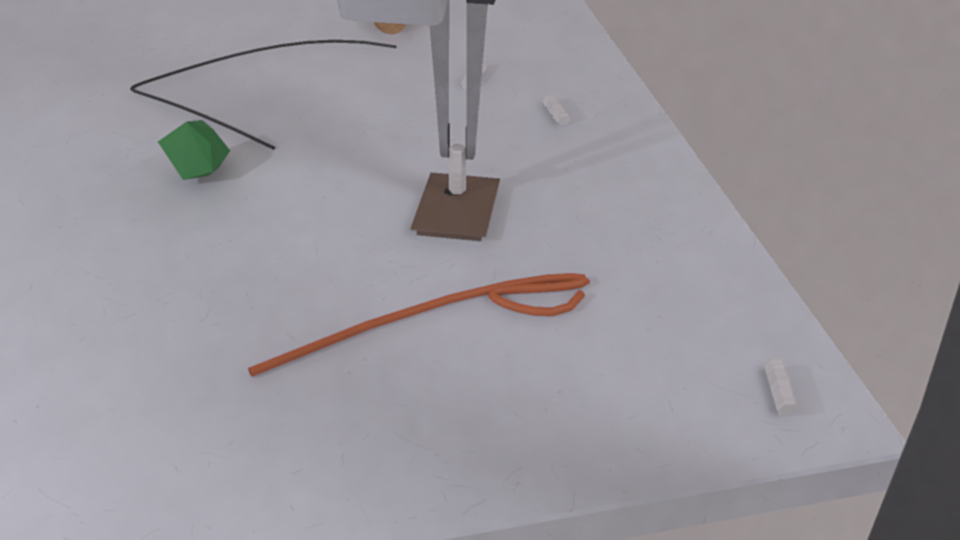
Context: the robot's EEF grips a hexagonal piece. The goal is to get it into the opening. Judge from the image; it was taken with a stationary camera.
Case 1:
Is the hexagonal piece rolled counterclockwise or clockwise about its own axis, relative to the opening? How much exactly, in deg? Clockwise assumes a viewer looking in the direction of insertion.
clockwise, 24 degrees
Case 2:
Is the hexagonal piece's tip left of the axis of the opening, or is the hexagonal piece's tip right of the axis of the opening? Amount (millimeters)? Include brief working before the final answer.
Tip at [457, 190], opening at [451, 191]
Gap along the axis ≈ 1.1 mm
Pushed straight in, it lands at [457, 191]
Its miss has a component of 5.9 px right
Scale that way ≈ 1.45 px/mm
Offset = 5.9 / 1.45 = 4.1 mm
Answer: right, 4.1 mm
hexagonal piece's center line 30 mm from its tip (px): [457, 153]
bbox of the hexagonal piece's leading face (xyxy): [450, 186, 464, 194]
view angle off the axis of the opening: 56 degrees
